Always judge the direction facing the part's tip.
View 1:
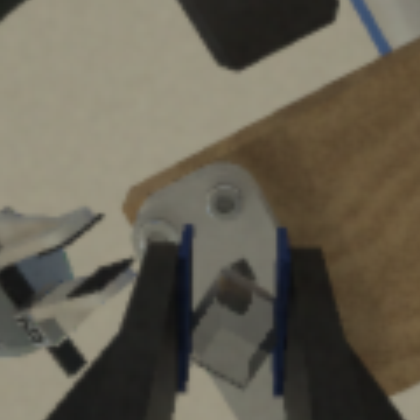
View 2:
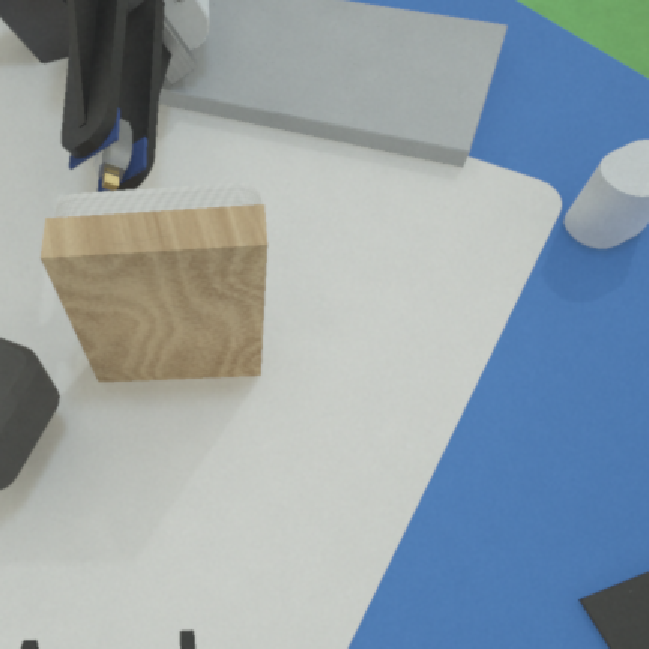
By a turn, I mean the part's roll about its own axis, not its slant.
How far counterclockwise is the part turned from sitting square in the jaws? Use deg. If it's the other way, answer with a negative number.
30
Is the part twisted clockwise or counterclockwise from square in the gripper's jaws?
Counterclockwise
